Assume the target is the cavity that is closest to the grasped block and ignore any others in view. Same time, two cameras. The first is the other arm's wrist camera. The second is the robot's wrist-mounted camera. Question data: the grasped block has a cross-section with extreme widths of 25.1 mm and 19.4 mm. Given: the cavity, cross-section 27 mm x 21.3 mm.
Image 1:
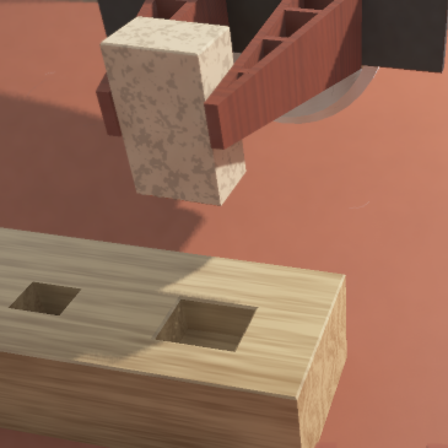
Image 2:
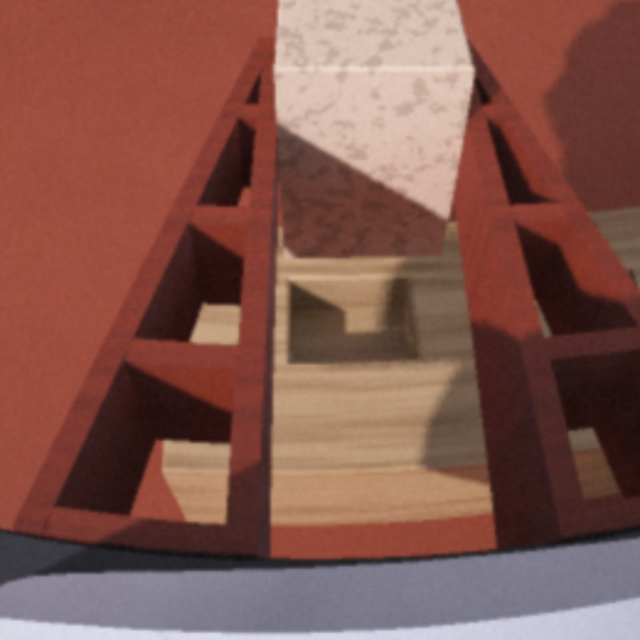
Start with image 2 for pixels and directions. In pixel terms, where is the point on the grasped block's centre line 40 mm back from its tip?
[371, 25]
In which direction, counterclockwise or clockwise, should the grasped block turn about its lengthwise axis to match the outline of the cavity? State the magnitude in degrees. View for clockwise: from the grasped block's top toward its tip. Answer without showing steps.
Counterclockwise, 1.5°
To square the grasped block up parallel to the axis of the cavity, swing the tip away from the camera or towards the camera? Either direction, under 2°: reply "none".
none
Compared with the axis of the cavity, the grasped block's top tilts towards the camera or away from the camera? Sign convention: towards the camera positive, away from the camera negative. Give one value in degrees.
-0.7
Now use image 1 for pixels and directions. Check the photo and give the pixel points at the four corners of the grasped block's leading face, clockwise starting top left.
[167, 162], [244, 173], [220, 206], [139, 193]
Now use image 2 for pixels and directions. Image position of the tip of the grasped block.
[360, 212]
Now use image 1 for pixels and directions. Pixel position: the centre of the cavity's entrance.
[206, 322]
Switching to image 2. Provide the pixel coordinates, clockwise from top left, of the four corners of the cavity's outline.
[290, 279], [408, 276], [419, 356], [291, 360]
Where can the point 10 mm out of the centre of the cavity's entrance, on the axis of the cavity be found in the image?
[354, 294]
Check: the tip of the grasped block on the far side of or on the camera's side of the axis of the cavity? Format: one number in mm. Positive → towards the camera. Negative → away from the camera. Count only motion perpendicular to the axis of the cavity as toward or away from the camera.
6.8
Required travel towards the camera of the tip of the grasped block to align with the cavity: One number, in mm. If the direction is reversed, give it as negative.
-6.8
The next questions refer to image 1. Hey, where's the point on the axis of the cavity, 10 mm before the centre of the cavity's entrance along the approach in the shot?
[201, 298]
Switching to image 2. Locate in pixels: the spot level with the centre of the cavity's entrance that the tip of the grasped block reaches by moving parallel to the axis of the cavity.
[348, 344]
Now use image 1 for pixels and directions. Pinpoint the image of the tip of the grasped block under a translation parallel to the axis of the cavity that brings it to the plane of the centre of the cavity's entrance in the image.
[216, 310]
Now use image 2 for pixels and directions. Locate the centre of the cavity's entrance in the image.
[352, 317]
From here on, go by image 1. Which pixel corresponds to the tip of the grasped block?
[193, 183]
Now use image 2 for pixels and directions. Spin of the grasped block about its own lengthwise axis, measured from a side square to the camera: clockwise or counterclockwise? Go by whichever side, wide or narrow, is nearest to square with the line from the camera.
Counterclockwise
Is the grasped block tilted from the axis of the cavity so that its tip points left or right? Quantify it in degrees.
Right, 1.0°
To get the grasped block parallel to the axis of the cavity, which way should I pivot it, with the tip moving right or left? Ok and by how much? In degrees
Left, 1.0°
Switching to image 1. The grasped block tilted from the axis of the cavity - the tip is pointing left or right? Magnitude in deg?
Left, 0.4°
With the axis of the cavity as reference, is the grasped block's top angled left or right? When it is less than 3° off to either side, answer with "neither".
neither
